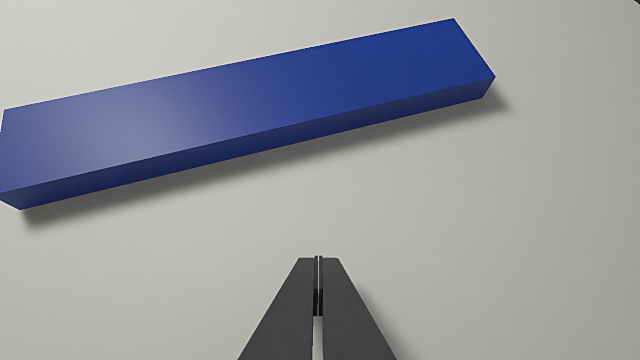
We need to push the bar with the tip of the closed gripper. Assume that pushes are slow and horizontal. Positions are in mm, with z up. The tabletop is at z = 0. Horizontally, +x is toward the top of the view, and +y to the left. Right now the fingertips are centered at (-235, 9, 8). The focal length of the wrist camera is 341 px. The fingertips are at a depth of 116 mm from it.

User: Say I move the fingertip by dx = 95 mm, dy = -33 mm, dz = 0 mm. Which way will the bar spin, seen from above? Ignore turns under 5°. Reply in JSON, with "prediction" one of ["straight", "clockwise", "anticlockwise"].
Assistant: {"prediction": "anticlockwise"}

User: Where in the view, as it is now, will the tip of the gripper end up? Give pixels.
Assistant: (389, 65)

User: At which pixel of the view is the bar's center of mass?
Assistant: (261, 103)

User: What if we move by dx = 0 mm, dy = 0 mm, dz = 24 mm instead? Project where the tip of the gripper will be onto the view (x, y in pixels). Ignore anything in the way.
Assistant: (318, 247)

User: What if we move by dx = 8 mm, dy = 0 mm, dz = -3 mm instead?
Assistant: (318, 248)

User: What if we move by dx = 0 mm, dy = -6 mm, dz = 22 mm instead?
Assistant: (338, 249)
